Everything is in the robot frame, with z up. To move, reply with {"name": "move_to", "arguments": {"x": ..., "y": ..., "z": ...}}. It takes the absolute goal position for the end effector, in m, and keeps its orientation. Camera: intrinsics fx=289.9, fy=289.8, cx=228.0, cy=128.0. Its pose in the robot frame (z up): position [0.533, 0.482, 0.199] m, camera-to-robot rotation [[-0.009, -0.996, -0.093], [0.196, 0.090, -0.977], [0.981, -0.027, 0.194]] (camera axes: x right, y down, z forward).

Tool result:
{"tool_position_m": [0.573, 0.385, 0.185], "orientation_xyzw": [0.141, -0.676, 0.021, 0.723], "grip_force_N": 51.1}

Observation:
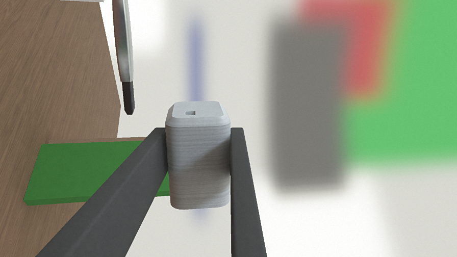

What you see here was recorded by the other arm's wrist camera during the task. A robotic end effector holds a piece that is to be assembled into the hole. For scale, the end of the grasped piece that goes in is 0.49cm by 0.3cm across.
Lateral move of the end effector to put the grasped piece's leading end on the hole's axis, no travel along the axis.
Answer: {"name": "move_to", "arguments": {"x": 0.573, "y": 0.387, "z": 0.206}}

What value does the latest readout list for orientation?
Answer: [0.141, -0.676, 0.021, 0.723]
